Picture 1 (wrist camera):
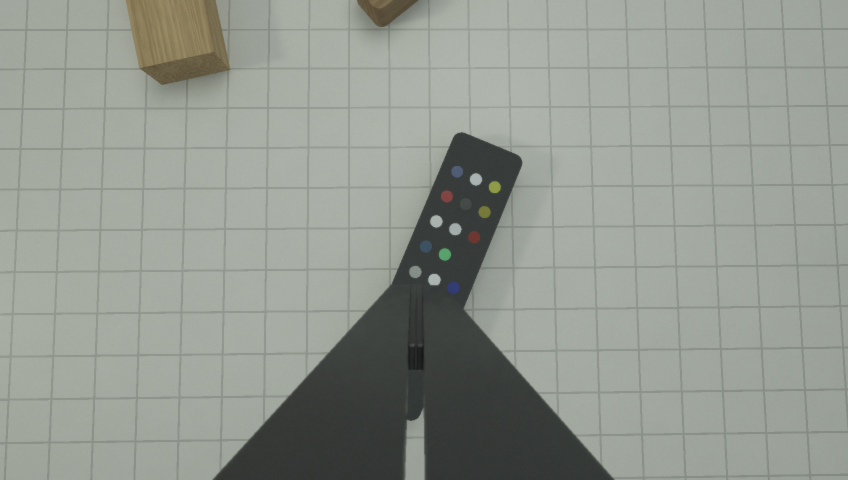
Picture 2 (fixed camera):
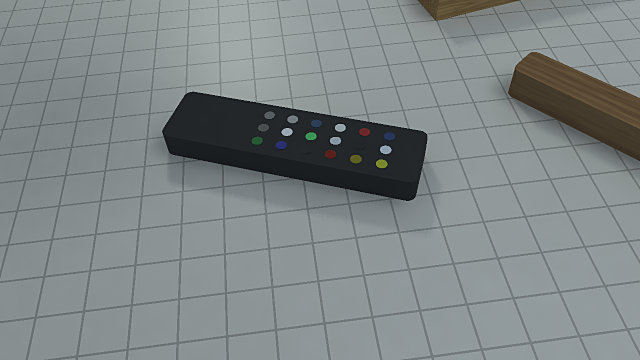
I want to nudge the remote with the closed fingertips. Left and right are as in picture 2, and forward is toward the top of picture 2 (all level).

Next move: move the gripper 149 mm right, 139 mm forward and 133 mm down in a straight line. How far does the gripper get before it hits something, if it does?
About 228 mm
